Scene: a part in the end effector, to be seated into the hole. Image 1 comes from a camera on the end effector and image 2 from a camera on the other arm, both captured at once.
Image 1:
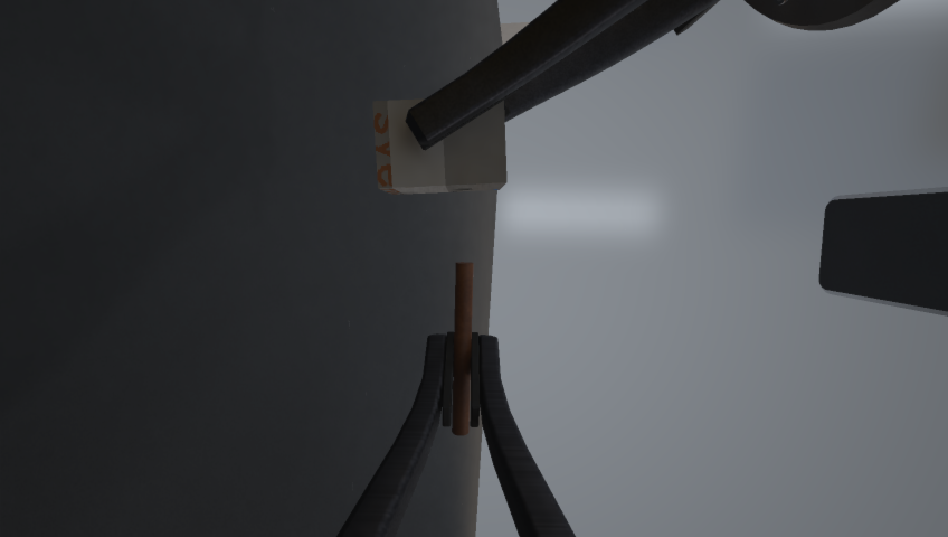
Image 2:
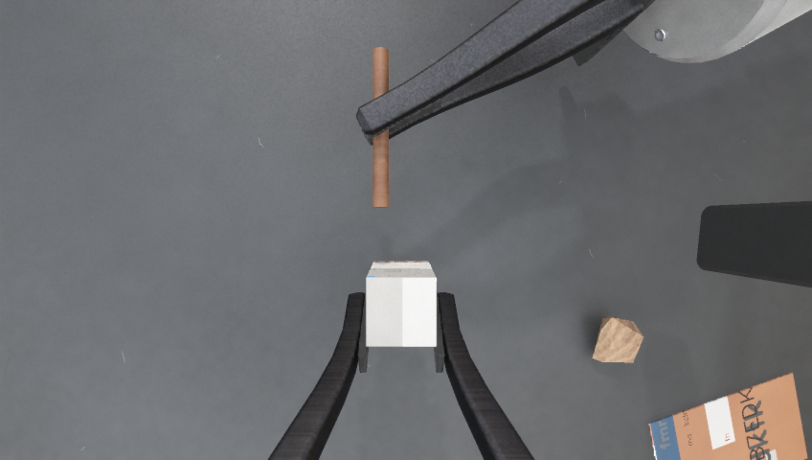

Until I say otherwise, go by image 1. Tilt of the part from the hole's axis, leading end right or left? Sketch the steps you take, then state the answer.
Leading end at [464, 262]
50 mm back along its center line: [460, 422]
If it were straight, that would be at [471, 422]
The difference has a component of 11.3 px left
At about 3.2 px/mm, that's 11.3 / 3.2 = 3.5 mm
Its back end leans asin(3.5 / 50) = 4° that way, so its leading end points right
Answer: right
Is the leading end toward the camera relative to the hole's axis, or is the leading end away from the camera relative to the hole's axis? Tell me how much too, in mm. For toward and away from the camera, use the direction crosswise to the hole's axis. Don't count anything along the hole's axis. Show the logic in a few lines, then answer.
Image 1: leading end at [464, 262], hole at [460, 189]
Image 2: leading end at [380, 207], hole at [391, 270]
Let g be the gap along the axis, d the offset away from image 1's camera, and s the offset to the right in image 1
s ≈ 0.1 mm
In image 1 it looks 21.8 mm out along the axis: 1.0 g + 0.08 d = 21.8
In image 2 it looks -3.5 mm across the axis (right is positive): -1.0 d - 0.03 s = -3.5
Solving: g = 21.5 mm, d = 3.5 mm
Answer: 3.5 mm away
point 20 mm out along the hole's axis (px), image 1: [464, 258]
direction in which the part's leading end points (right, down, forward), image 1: [0.03, -1.00, -0.09]
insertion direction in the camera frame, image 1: [-0.04, -0.99, -0.09]
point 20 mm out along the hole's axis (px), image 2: [391, 211]
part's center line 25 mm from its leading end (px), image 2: [380, 133]
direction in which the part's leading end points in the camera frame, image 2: [0.00, 1.00, -0.01]
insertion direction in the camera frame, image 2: [0.00, 1.00, 0.06]
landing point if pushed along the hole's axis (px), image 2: [381, 270]
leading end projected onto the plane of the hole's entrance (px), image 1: [461, 190]
